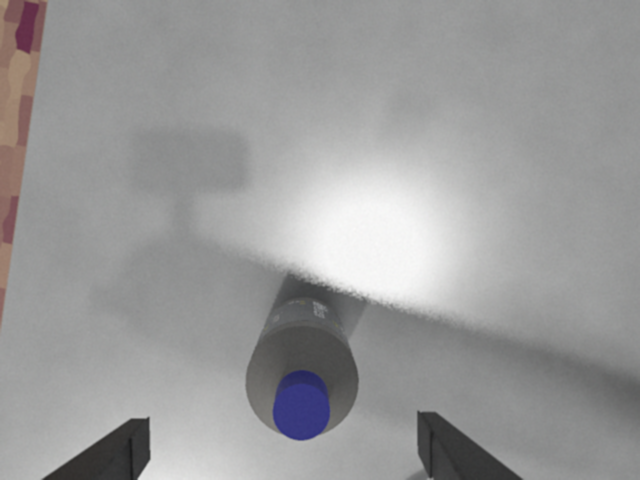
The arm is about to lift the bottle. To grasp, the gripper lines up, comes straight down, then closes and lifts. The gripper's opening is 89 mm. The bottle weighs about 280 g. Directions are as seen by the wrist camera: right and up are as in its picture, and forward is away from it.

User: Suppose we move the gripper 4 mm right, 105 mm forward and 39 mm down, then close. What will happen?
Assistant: It slips out as the fingers close.
